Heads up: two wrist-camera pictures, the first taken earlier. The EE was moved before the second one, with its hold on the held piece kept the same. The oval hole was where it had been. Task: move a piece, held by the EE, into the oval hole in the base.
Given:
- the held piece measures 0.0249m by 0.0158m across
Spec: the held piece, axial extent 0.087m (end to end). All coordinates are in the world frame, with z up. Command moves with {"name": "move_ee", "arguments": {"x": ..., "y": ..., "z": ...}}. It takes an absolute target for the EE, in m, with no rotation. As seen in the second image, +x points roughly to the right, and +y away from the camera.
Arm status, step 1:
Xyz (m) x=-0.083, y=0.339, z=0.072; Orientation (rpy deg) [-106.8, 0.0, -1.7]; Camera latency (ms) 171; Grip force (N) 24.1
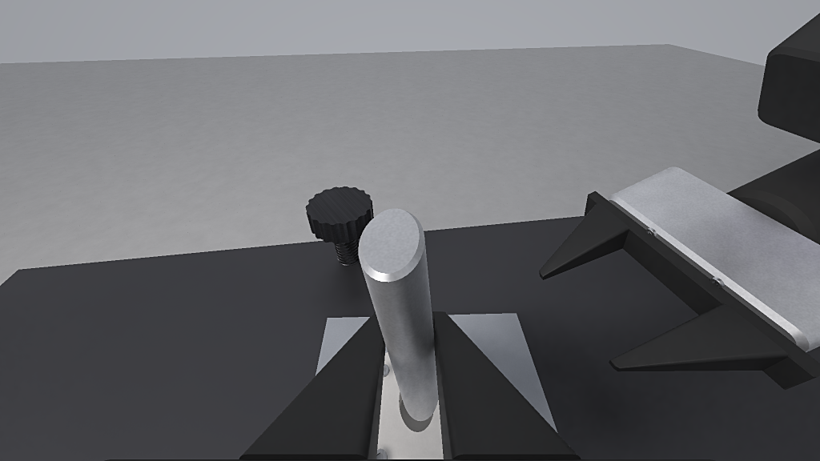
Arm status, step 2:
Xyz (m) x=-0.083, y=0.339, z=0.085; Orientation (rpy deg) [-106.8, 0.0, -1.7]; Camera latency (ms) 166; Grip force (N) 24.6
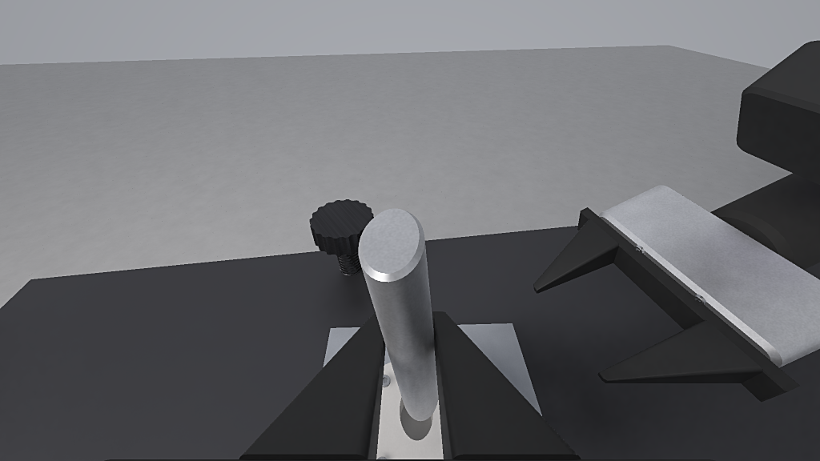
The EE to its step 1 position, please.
{"name": "move_ee", "arguments": {"x": -0.083, "y": 0.339, "z": 0.072}}
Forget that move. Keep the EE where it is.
{"name": "move_ee", "arguments": {"x": -0.083, "y": 0.339, "z": 0.085}}
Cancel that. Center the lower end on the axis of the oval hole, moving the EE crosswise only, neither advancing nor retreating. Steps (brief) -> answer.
Now at x=-0.083, y=0.339, z=0.085
Move by x=-0.001, y=0.004, z=0.000
x: -0.083 - 0.001 = -0.084
y: 0.339 + 0.004 = 0.343
z: 0.085 + 0.000 = 0.085
So: {"name": "move_ee", "arguments": {"x": -0.084, "y": 0.343, "z": 0.085}}
